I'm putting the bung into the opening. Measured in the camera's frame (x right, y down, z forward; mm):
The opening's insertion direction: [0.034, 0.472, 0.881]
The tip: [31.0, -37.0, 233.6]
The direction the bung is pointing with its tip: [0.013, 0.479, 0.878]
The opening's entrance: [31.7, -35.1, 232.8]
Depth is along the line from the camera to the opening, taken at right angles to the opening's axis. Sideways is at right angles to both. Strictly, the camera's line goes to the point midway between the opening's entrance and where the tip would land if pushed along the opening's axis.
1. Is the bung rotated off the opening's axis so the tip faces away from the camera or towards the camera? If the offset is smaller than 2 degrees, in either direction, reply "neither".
neither

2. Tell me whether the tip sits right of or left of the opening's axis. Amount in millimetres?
Left, 1 mm

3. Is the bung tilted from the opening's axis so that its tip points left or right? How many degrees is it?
Left, 1 degree

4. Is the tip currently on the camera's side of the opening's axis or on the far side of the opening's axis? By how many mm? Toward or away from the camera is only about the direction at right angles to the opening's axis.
Far side, 2 mm
